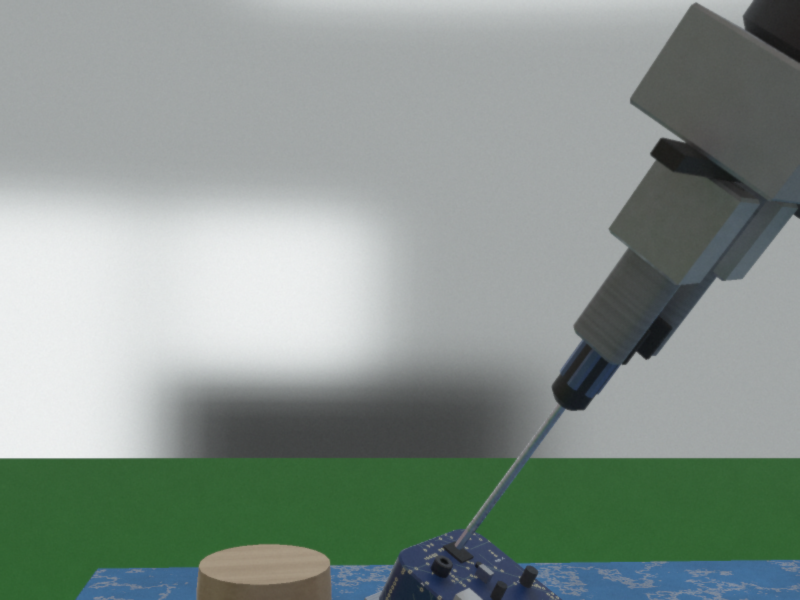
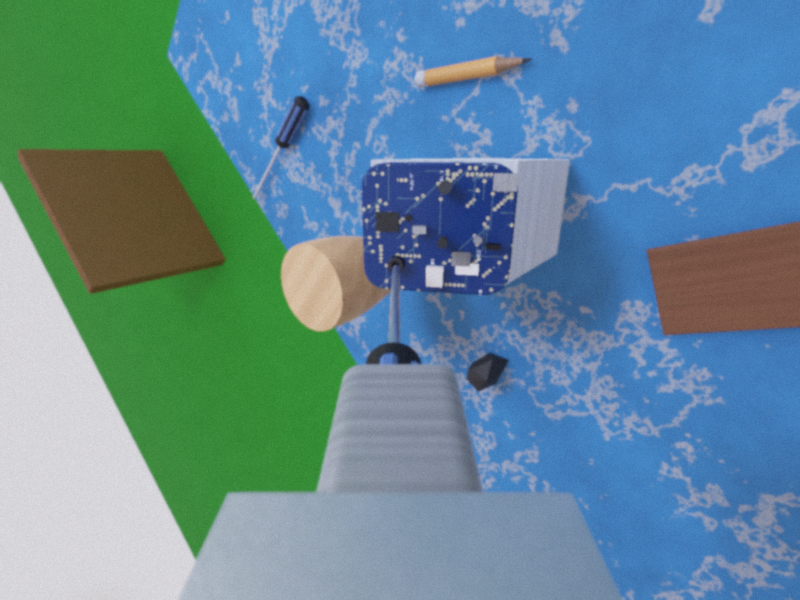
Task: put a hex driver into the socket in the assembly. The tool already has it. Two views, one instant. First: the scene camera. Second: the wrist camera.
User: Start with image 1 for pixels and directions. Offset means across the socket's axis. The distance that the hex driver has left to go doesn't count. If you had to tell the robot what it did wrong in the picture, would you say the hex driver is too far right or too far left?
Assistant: I'd say it's too far right.

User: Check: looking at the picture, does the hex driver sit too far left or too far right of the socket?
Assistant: Too far right

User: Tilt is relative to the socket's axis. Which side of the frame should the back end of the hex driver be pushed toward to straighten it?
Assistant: Left

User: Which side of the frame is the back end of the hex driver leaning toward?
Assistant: Right

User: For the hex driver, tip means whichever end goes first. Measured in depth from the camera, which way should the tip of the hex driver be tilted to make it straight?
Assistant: Toward the camera
